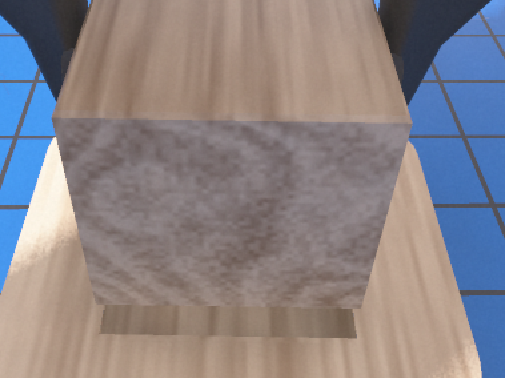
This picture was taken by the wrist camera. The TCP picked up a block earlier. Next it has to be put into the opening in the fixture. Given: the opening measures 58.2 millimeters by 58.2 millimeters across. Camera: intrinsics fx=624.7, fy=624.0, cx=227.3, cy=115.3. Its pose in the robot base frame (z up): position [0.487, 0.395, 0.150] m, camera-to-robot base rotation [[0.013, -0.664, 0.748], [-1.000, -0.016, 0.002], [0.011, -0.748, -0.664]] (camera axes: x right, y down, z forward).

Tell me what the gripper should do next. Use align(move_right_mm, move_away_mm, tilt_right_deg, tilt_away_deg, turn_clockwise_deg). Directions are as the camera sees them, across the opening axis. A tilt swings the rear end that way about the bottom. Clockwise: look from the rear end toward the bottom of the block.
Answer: align(0.1, -0.1, 0, 0, 0)
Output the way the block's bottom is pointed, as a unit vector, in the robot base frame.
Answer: [0.00, 0.00, -1.00]
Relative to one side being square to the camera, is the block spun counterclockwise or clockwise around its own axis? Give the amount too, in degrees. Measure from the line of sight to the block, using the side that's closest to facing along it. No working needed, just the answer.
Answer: 0 degrees
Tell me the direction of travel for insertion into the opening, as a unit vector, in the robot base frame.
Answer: [0.00, 0.00, -1.00]
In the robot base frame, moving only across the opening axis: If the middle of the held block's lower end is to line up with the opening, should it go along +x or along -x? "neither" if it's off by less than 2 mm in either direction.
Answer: neither
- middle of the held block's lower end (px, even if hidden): (229, 206)
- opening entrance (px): (229, 230)
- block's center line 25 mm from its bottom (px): (230, 133)
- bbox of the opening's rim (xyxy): [98, 150, 357, 336]
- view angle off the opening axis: 38 degrees
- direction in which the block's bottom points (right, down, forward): [-0.01, 0.75, 0.66]
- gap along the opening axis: 9.4 mm
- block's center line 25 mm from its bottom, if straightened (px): (231, 133)
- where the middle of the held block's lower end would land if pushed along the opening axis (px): (229, 230)
